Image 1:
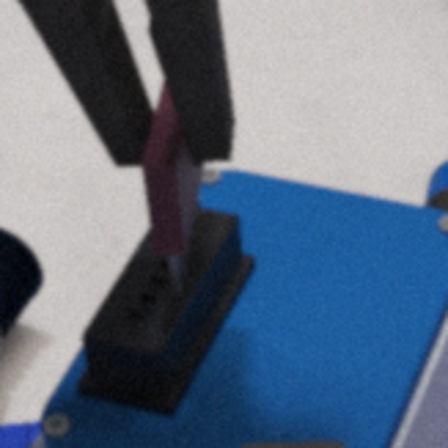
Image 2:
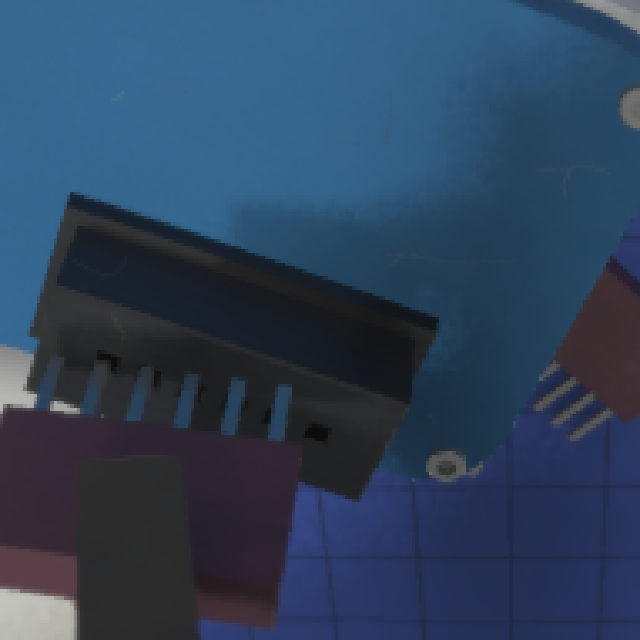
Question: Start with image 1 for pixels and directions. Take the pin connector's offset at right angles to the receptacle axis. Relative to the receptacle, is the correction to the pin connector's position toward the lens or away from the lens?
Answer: Toward the lens
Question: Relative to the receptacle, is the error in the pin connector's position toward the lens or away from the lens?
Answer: Away from the lens
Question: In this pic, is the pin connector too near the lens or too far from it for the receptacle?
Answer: Too far
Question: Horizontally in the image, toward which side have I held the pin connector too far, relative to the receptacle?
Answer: The right.
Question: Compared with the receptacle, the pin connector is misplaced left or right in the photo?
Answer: Right
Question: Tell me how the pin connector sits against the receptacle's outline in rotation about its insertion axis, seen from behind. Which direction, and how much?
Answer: Counterclockwise, 14 degrees
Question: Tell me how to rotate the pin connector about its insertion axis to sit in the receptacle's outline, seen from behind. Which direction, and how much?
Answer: Clockwise, 14 degrees
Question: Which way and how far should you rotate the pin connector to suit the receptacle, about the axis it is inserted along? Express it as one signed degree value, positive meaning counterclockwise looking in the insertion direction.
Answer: -14°
